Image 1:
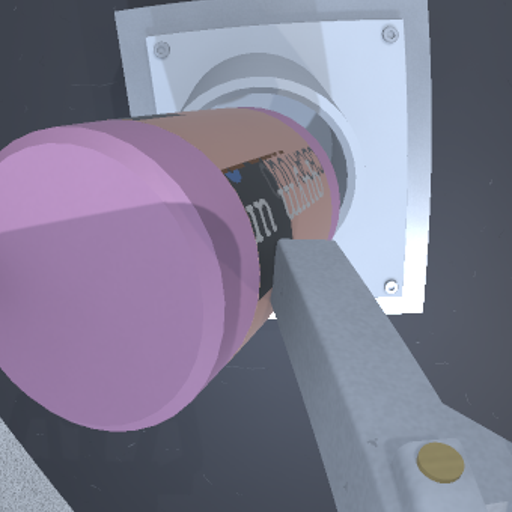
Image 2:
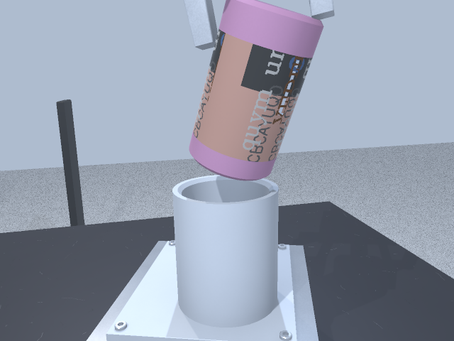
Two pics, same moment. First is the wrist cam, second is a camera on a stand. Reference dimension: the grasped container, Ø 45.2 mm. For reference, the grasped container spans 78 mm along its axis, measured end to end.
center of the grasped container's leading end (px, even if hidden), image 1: [252, 197]
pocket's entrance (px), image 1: [262, 180]
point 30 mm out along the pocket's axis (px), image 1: [263, 221]
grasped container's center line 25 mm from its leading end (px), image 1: [213, 217]
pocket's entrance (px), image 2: [225, 187]
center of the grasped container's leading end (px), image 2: [229, 160]
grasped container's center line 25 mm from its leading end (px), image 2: [243, 117]
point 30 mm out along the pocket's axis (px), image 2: [224, 132]
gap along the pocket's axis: 14.9 mm
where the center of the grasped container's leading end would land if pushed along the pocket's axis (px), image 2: [230, 187]
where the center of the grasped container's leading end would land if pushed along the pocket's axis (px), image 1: [252, 179]

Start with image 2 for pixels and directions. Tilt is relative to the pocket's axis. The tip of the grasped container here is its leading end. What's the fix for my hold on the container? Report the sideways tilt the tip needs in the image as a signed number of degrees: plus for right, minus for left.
16°

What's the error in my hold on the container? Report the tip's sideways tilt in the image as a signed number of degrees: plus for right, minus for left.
-16°

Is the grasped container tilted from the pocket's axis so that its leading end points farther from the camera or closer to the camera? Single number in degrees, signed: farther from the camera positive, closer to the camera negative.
13

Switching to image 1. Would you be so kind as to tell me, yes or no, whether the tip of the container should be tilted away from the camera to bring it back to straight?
No

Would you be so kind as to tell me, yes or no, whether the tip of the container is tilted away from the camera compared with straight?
Yes
